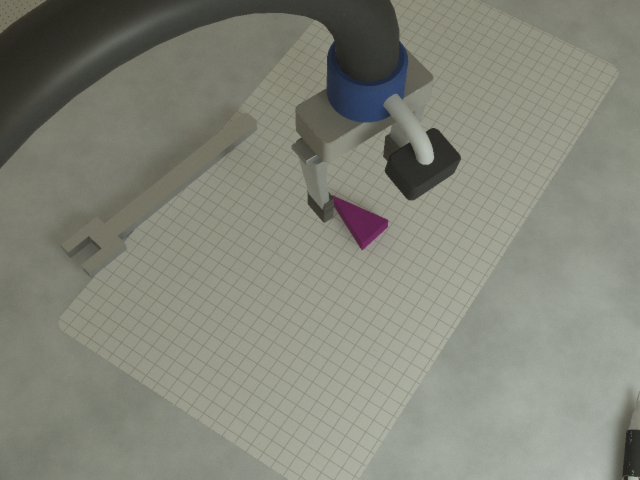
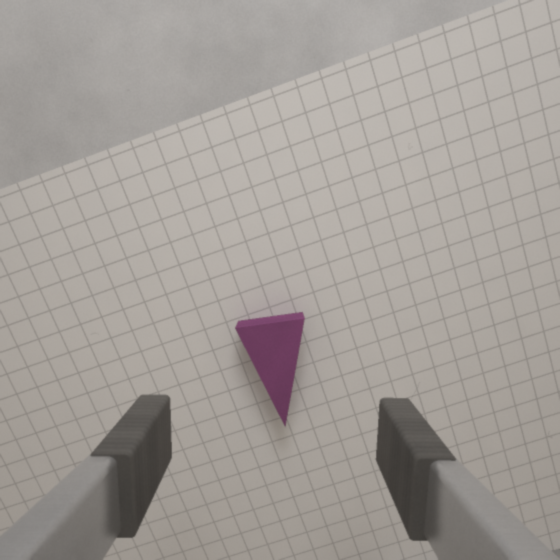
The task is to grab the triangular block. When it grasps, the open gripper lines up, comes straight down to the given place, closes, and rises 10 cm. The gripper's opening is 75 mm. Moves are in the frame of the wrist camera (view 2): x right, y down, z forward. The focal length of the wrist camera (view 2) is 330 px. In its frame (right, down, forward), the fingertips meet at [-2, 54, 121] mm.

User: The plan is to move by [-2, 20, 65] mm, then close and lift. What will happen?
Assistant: It's held firmly, and lifts cleanly.

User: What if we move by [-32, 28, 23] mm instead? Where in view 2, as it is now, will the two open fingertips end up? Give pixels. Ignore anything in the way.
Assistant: [115, 468] and [288, 471]

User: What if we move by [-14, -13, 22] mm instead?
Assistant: [155, 375] and [328, 377]

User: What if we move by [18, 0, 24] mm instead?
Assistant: [230, 402] and [401, 405]

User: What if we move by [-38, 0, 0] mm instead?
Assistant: [66, 427] and [272, 430]

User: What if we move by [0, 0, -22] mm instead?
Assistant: [147, 459] and [398, 463]
